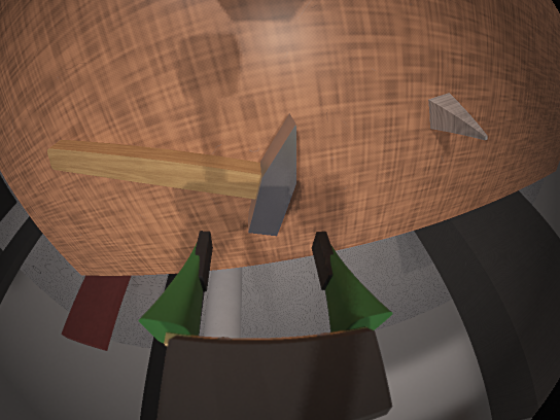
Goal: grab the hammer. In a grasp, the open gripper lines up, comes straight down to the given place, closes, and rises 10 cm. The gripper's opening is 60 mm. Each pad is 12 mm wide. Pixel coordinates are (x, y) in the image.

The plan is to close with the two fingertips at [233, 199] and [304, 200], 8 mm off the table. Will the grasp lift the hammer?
Yes.
